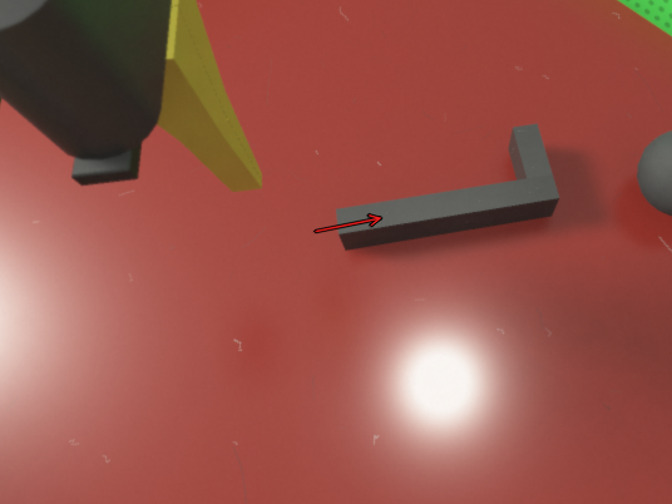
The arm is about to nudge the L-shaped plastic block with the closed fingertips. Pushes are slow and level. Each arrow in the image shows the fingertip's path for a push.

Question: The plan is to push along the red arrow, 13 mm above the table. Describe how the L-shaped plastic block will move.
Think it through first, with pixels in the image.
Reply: The push goes from (315, 231) to (379, 218).
In the image, it goes mostly right.
The center of mass is at (466, 201).
The push's line passes through the center of mass.
Pushing right, through the center of mass, slides it with almost no turn.
Answer: It slides along with almost no turn.
